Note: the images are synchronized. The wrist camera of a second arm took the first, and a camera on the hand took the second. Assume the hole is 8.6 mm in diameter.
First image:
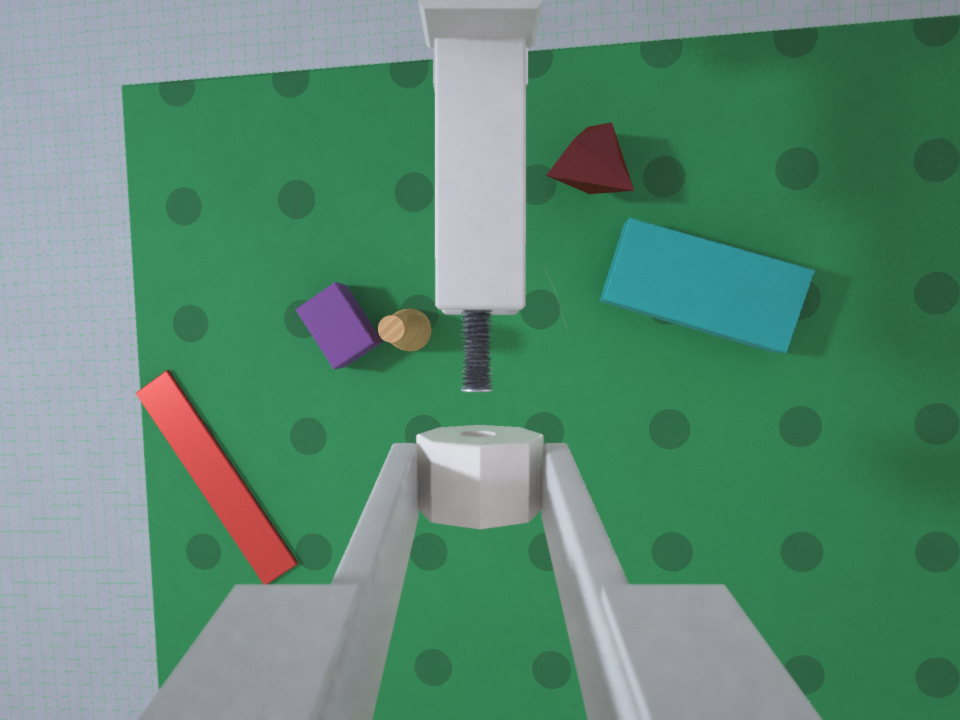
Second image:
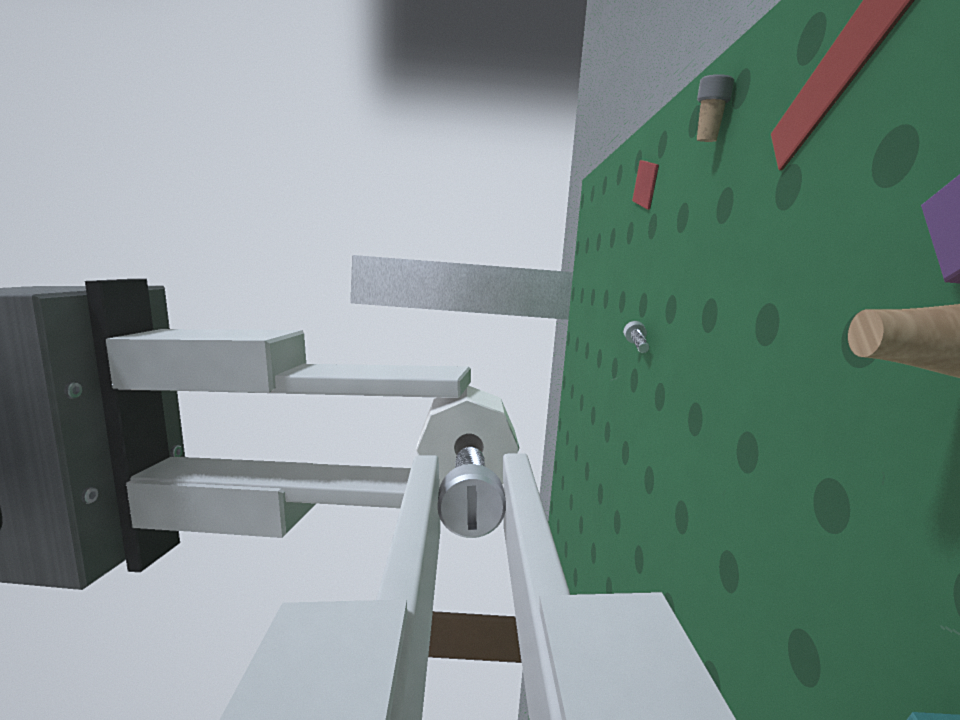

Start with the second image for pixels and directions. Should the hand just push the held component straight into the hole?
Yes. It's lined up and straight, so slide it straight in.
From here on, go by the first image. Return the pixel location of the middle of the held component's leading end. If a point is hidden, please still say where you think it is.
[477, 390]
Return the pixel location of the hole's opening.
[477, 433]
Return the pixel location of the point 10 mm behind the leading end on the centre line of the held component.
[477, 349]
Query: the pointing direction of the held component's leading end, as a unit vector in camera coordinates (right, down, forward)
[0.00, 1.00, 0.02]
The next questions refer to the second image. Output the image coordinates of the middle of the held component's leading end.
[470, 460]
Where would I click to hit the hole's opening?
[468, 447]
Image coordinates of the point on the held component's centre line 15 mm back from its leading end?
[470, 482]
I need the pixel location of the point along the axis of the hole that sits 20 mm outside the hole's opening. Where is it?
[469, 474]
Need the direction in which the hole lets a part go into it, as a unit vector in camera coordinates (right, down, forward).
[-0.02, -0.18, 0.98]
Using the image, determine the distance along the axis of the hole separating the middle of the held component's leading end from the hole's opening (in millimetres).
10.3
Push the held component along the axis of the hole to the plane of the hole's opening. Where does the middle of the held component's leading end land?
[469, 447]
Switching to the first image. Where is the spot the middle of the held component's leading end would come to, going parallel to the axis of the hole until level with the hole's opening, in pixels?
[477, 433]
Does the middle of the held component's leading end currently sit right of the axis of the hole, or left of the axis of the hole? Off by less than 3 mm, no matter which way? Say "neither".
neither
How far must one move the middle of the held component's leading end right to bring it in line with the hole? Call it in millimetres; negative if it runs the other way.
+0.1
